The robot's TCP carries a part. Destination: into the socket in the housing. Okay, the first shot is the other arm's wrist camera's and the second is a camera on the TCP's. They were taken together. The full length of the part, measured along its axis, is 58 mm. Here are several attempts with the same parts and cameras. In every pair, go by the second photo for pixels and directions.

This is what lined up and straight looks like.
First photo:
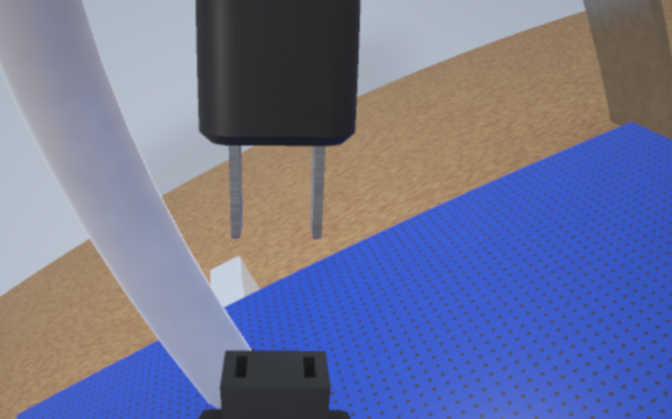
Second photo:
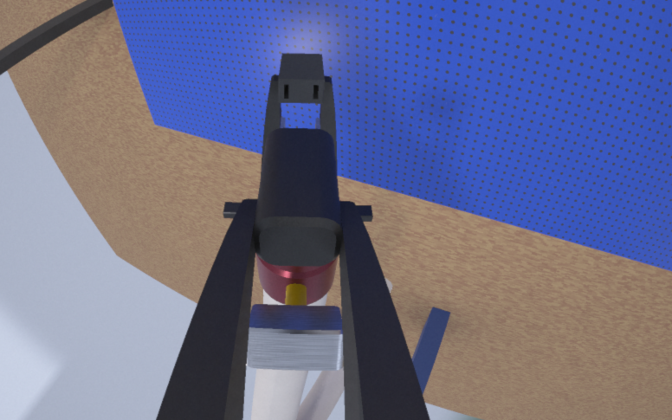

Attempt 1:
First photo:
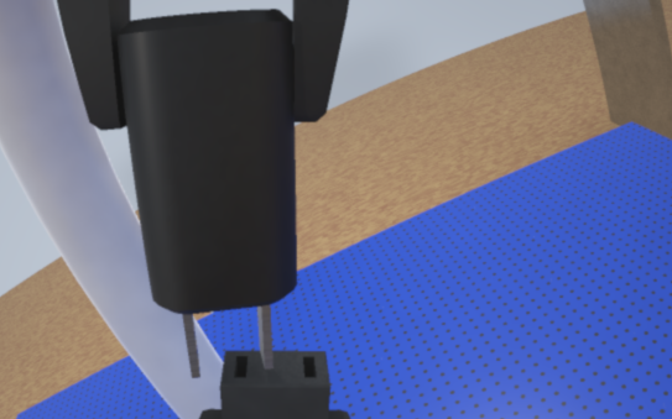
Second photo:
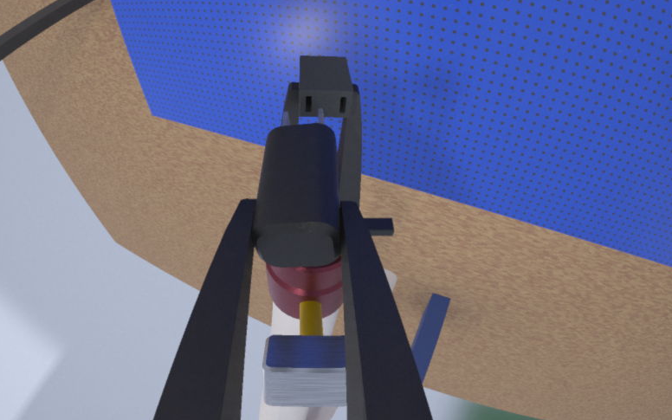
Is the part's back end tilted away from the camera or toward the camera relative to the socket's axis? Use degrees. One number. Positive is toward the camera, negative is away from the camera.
-2

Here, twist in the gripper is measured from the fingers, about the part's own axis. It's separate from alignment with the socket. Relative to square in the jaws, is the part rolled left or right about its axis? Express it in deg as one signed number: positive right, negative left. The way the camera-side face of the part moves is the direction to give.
-9

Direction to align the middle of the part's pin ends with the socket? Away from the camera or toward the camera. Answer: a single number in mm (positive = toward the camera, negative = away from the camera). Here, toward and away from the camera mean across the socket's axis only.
2.8

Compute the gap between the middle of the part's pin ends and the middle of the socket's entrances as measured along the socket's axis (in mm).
2.8 mm

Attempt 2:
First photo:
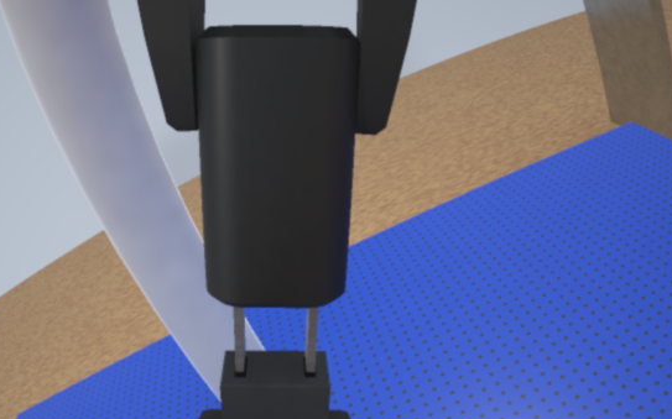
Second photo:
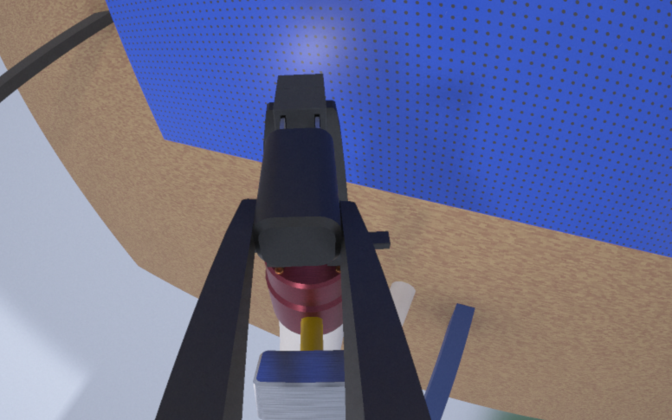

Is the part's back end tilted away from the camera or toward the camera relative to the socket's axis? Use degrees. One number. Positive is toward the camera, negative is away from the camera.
0

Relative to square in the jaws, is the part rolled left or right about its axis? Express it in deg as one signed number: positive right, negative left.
-4

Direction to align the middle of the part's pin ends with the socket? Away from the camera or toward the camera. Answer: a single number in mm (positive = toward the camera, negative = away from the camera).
0.2

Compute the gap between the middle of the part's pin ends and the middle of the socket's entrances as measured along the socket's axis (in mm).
0.9 mm

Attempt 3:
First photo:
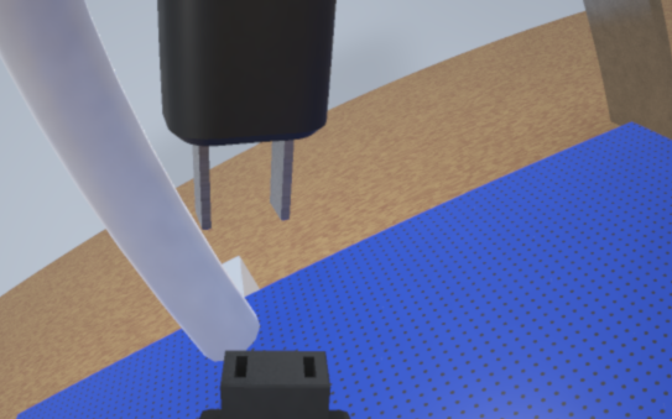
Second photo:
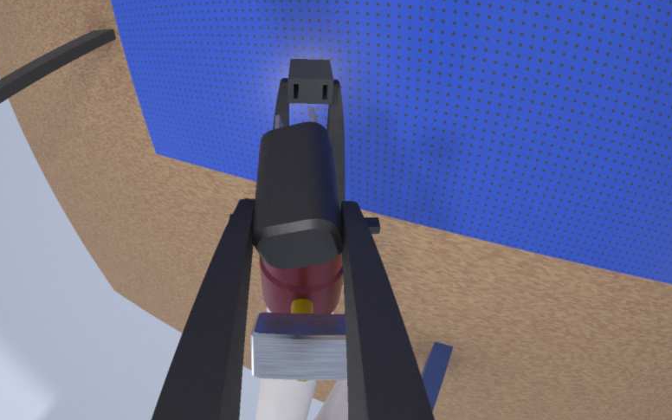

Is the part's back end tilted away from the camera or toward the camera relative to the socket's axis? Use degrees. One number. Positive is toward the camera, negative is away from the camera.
-10

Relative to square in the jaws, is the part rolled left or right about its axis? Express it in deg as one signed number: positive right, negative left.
-17

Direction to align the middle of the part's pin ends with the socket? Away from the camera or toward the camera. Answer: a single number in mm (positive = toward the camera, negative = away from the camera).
-1.2

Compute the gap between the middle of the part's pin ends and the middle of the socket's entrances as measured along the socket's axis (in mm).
28.6 mm

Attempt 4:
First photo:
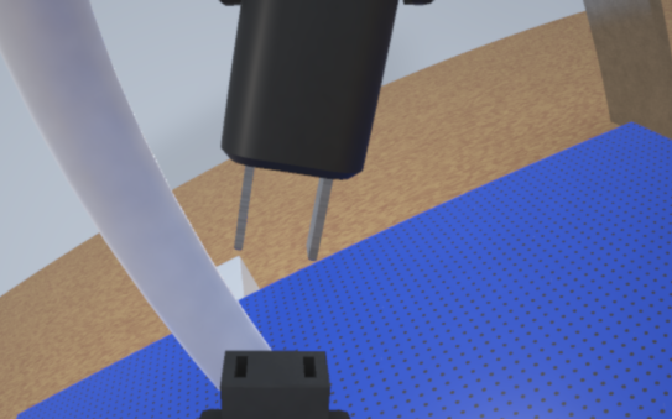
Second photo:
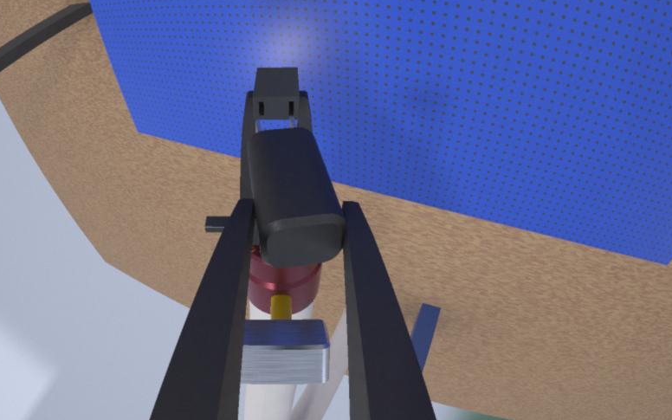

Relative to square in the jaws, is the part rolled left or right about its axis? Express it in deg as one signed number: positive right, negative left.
0

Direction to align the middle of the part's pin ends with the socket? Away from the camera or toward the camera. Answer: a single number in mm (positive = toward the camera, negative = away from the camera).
-5.3

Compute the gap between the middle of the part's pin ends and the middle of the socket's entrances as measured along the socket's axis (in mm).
21.2 mm
